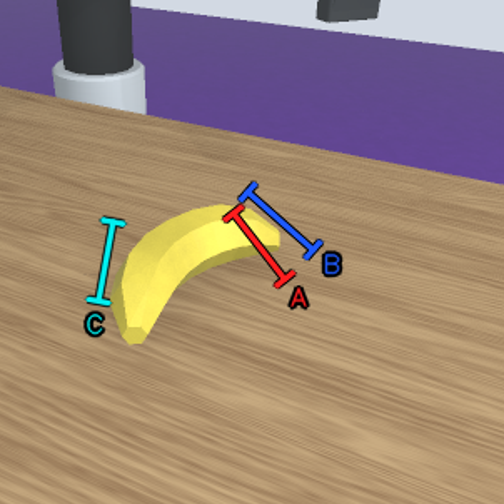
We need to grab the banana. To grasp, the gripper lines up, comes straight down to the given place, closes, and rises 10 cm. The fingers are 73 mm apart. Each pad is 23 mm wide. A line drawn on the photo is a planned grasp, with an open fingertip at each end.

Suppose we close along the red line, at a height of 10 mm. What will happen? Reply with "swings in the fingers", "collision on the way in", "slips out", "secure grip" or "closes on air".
secure grip
